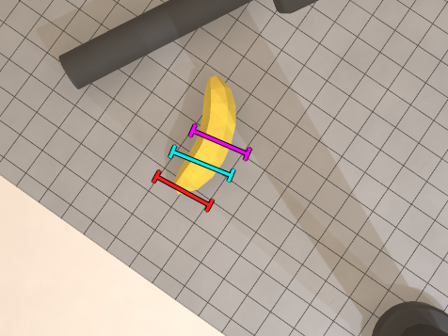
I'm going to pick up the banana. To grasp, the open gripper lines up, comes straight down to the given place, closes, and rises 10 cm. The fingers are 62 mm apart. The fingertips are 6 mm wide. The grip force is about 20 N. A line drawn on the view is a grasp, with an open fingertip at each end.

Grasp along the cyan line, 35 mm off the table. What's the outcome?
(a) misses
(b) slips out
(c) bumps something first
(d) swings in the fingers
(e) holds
a
